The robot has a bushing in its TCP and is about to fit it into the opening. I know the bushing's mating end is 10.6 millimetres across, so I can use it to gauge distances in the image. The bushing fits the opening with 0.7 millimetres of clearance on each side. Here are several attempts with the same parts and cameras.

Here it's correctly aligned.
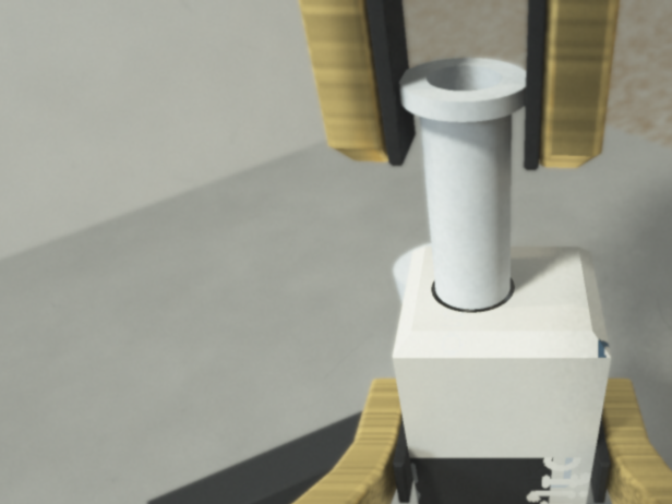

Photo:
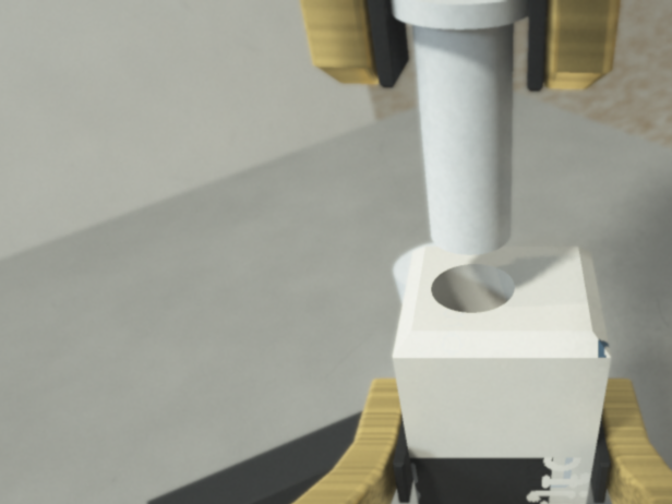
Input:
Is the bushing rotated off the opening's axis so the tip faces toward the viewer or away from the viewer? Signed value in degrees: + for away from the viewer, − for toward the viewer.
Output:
0
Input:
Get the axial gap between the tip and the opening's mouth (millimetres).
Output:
8.6
